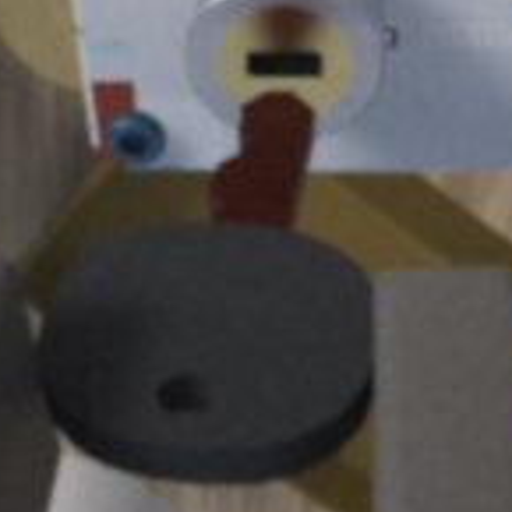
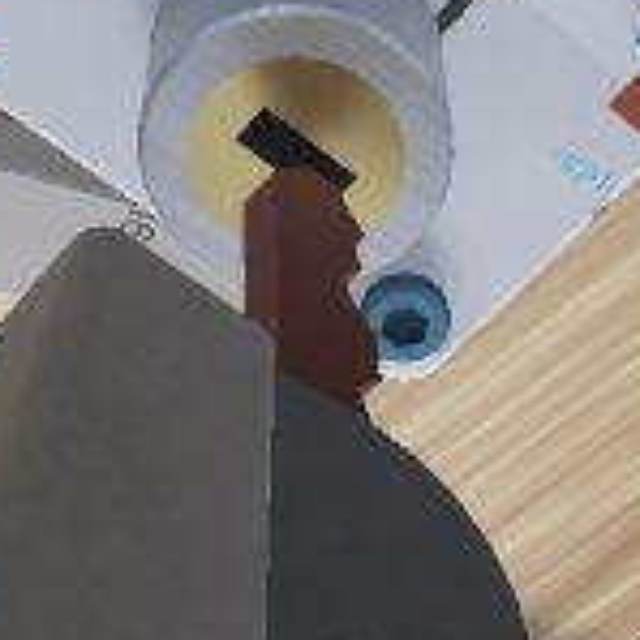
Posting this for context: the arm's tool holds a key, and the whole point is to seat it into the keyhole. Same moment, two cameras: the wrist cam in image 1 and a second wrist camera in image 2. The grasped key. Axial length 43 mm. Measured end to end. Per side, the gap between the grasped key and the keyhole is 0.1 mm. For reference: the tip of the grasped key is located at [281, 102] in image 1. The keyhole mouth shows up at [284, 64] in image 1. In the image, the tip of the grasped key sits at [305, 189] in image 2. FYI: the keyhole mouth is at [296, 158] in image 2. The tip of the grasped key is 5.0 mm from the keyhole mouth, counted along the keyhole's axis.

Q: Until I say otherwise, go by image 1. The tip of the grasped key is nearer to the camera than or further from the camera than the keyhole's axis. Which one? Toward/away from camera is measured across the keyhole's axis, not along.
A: Further

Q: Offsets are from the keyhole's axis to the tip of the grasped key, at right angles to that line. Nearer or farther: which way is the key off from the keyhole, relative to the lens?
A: Farther
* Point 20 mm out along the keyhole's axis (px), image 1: [270, 203]

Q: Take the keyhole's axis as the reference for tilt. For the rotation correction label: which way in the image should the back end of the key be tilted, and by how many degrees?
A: Right, 6°

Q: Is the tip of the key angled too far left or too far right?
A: Too far right
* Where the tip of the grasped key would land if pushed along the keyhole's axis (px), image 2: [304, 149]
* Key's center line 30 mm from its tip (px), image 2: [326, 566]
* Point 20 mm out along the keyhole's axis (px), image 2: [296, 341]
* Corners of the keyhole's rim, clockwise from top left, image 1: [244, 51], [322, 51], [323, 77], [246, 76]

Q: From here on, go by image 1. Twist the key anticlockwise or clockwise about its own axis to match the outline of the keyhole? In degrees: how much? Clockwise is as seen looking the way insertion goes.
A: 0°

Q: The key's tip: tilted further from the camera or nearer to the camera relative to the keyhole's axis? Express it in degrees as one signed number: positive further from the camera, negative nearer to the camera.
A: 3

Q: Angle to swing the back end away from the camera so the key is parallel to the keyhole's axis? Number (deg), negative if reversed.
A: 3
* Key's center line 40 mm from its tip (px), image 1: [186, 426]
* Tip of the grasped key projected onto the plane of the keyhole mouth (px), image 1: [284, 71]

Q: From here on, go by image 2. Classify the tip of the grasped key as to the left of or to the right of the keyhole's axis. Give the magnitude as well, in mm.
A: Right, 0.5 mm

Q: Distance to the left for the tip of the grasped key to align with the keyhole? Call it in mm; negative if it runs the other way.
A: 0.5
